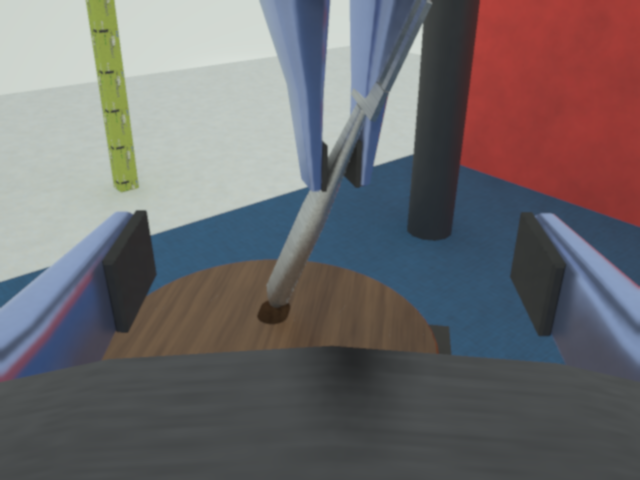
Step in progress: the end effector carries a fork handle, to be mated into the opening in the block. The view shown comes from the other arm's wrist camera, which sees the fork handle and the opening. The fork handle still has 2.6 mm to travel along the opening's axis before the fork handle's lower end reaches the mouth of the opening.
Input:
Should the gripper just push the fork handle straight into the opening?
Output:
Not yet. Tilt the fork handle's back end 20.4° left and 7.7° farther from the camera, pivoting on its lower end. Turn it 26.8° clockwise, as seen from its back end. Move the fork handle 3.6 mm closer to the camera. Then guide it straight in.

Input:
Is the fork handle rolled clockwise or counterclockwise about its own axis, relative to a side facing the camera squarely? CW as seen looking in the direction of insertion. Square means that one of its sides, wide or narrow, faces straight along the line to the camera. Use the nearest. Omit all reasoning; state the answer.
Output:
counterclockwise
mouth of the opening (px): [274, 311]
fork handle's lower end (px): [273, 300]
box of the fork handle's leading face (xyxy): [267, 293, 280, 307]
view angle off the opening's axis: 55.6°
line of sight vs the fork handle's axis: 52.0°
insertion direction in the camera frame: [-0.02, 0.89, 0.45]
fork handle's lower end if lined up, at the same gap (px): [273, 305]
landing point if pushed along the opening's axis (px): [274, 306]
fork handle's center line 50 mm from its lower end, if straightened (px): [271, 181]
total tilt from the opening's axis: 21.7°
